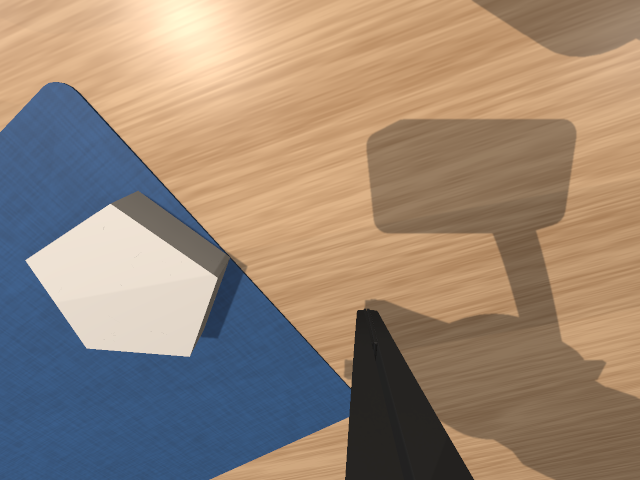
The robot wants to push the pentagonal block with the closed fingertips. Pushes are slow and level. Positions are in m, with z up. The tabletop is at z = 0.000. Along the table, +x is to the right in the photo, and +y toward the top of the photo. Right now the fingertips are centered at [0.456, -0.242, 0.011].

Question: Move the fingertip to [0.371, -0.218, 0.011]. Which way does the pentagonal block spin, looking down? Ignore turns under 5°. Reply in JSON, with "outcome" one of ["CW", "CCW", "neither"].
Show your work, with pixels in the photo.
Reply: The push goes from [365, 317] to [163, 269].
In the photo, it goes mostly left.
The center of mass is at [139, 282].
The push's line passes above the center of mass.
Pushing left, above the center of mass, turns it counterclockwise.
Answer: {"outcome": "CCW"}
